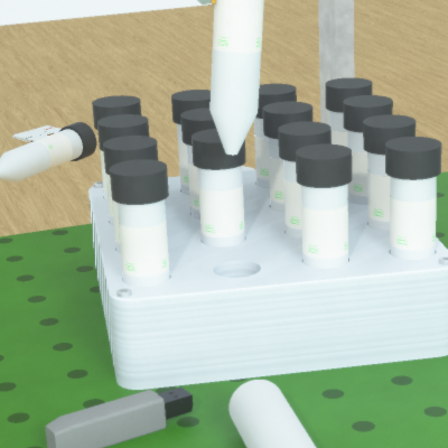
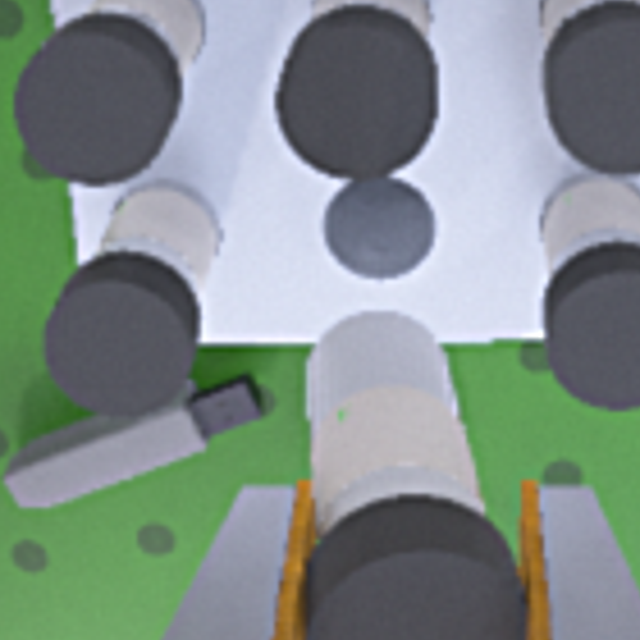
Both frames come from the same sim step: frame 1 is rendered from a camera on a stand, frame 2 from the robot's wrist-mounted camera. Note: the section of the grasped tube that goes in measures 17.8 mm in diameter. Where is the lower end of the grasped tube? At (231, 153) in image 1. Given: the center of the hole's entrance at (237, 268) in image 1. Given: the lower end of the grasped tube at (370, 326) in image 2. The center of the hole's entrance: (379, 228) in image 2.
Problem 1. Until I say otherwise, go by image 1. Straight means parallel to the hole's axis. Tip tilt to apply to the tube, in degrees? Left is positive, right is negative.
-5°
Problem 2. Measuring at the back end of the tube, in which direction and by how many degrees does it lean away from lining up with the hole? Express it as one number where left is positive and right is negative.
-5°
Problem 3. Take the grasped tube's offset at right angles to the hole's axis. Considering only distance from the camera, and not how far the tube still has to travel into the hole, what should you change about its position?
Move it closer to the camera
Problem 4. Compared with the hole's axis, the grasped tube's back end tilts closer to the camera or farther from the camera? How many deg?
4° farther
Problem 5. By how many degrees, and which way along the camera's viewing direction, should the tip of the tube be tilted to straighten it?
4° away from the camera
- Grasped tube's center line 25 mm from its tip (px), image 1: (235, 87)
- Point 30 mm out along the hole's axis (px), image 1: (233, 194)
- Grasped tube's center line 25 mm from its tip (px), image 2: (382, 404)
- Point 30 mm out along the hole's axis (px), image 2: (371, 306)
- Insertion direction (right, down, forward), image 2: [-0.01, -0.35, 0.94]
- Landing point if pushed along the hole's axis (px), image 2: (382, 205)
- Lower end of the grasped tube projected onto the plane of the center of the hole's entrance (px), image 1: (236, 265)
